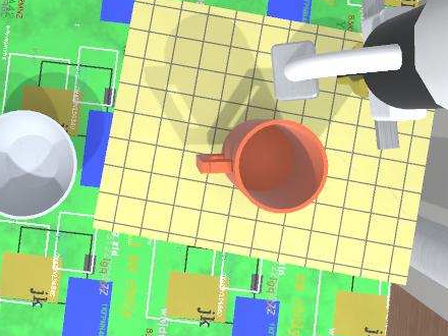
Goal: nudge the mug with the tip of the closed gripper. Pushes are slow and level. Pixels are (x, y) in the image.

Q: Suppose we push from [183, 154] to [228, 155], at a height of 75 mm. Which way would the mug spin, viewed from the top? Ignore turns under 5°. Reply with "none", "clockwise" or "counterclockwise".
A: none
